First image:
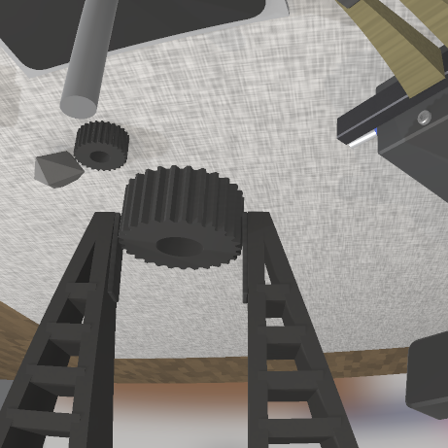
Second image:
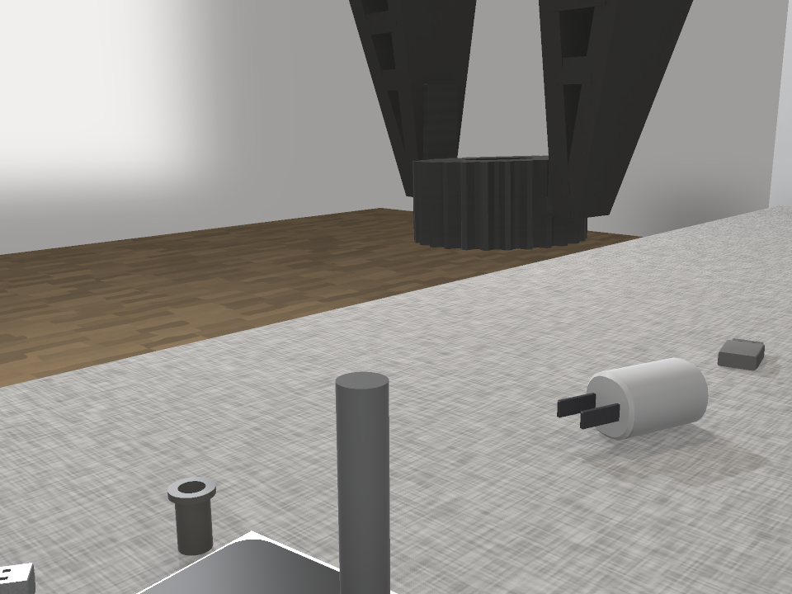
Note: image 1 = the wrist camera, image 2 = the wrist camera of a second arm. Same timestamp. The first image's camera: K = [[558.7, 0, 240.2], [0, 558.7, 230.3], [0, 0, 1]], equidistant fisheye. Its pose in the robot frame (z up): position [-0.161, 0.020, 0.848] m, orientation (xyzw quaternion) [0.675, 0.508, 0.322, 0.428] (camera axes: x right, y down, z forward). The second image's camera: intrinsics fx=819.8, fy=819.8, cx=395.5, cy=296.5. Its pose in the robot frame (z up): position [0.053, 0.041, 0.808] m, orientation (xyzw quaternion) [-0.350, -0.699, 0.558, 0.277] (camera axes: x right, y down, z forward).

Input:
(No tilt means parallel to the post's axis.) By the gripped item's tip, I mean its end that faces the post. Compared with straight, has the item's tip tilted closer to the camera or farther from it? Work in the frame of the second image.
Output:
Closer to the camera.
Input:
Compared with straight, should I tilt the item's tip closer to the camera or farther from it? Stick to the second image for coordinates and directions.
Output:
Farther from the camera.
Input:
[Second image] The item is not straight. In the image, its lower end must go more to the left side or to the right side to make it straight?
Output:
left
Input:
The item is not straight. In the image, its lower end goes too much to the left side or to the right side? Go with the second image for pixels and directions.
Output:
right
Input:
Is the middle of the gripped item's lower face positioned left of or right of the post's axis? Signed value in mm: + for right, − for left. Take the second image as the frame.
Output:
23.7
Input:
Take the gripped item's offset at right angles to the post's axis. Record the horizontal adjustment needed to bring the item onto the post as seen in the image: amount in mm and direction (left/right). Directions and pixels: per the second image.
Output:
23.7 mm left
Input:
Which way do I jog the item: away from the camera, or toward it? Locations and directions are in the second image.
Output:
away
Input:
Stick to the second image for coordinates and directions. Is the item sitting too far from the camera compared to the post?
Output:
No
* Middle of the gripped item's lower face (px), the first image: [184, 196]
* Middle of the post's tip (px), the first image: [78, 107]
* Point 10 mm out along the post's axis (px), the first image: [72, 138]
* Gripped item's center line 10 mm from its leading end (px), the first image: [180, 236]
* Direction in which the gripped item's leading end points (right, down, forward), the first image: [0.04, -0.90, 0.43]
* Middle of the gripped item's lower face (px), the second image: [499, 238]
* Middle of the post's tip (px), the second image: [362, 380]
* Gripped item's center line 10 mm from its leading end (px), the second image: [499, 174]
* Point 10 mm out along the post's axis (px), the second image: [361, 329]
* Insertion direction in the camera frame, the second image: [0.00, 0.97, 0.22]
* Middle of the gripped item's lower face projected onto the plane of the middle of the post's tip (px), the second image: [495, 421]
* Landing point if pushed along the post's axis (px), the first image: [190, 91]
